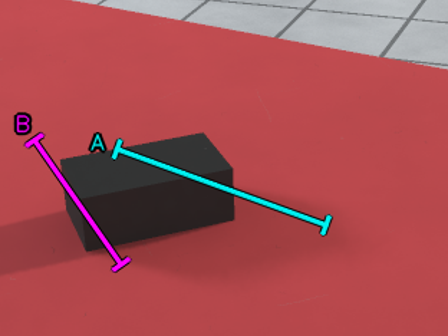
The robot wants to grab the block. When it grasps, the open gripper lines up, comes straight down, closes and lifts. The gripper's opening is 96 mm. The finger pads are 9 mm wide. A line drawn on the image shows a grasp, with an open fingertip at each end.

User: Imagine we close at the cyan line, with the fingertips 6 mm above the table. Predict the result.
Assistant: A finger catches its edge, and pushes it aside.
